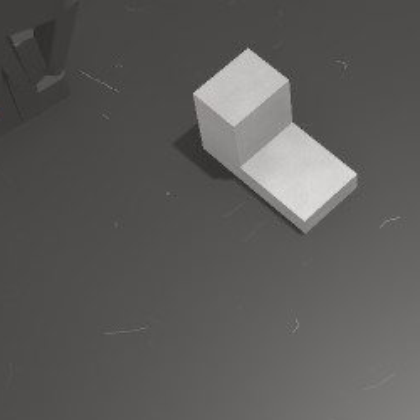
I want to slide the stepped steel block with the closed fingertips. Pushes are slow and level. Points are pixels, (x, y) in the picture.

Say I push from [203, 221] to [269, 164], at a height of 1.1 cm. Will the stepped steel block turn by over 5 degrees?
Yes
